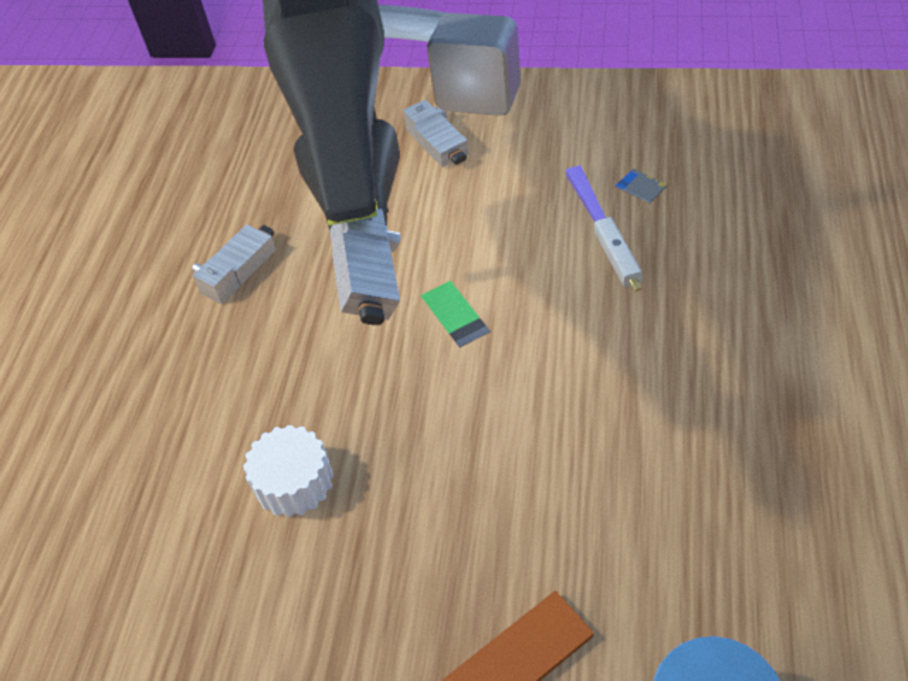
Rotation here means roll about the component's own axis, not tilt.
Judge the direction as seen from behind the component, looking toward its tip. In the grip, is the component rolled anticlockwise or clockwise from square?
Anticlockwise
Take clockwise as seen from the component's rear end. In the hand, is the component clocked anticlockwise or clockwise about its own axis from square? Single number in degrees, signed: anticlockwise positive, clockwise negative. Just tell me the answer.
31
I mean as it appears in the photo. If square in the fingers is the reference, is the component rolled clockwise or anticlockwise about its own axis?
Clockwise
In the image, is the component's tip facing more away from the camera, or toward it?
Toward
